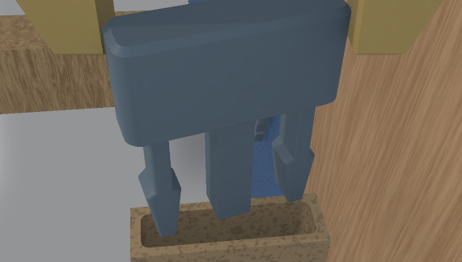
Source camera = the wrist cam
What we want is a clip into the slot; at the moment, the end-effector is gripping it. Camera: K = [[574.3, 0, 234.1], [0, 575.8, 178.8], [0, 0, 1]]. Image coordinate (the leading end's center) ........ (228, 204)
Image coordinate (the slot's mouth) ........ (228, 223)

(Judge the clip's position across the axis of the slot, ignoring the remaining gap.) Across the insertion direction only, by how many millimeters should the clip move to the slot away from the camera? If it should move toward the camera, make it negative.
-3.6 mm

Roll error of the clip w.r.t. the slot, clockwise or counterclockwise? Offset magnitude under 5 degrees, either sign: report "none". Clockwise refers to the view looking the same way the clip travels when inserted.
counterclockwise

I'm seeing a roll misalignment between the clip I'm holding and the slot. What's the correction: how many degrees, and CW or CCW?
13° CW
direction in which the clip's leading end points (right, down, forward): [-0.02, 0.70, 0.71]
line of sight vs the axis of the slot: 40 degrees
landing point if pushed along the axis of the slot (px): (227, 209)
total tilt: 0 degrees
